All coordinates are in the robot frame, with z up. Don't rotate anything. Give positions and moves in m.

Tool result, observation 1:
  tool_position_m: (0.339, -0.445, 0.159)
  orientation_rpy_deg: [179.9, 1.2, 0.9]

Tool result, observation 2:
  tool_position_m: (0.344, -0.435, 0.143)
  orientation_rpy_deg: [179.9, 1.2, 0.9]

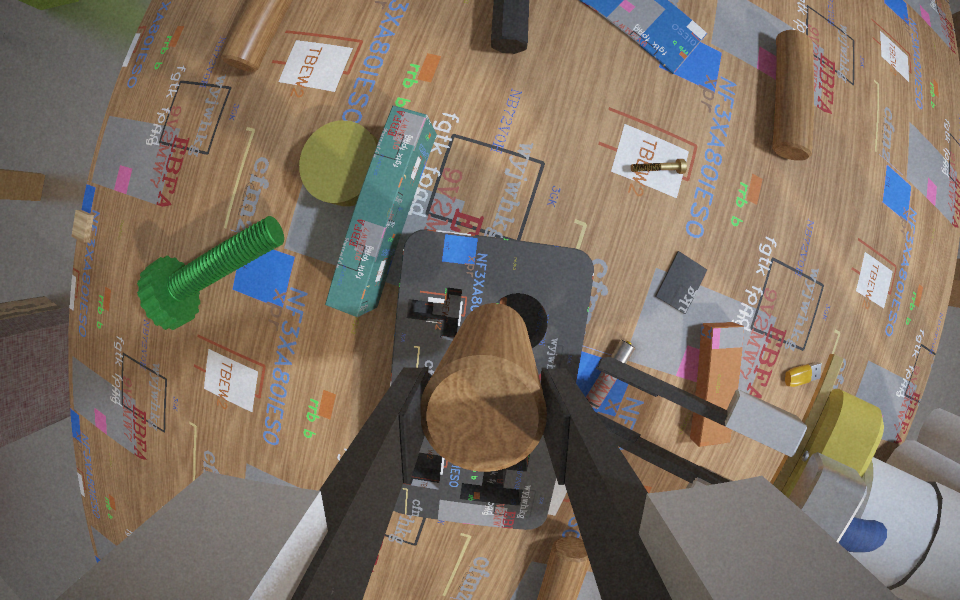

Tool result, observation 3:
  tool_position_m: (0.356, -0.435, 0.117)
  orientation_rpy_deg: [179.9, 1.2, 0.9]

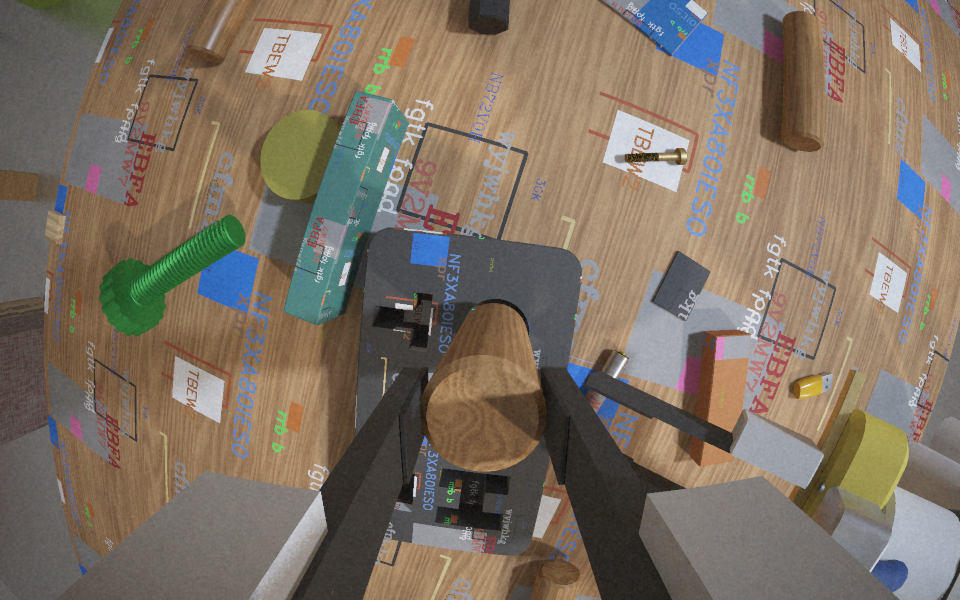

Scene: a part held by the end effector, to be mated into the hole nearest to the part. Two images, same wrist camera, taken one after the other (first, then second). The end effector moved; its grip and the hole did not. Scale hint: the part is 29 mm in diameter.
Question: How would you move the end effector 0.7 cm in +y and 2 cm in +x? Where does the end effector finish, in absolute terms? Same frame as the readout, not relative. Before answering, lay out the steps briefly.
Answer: Now at (0.356, -0.435, 0.117)
Move by (0.020, 0.007, 0.000)
x: 0.356 + 0.020 = 0.376
y: -0.435 + 0.007 = -0.428
z: 0.117 + 0.000 = 0.117
So: (0.376, -0.428, 0.117)
